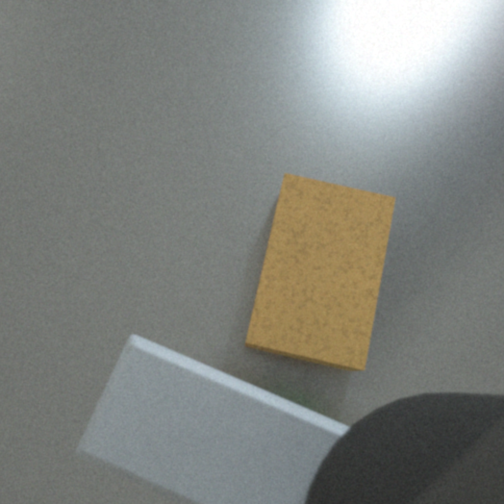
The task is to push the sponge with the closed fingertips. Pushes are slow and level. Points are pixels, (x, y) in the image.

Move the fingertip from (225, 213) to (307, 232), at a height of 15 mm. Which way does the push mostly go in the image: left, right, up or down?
right

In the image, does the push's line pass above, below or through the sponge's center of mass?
Above it

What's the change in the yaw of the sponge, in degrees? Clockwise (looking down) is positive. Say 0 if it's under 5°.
20
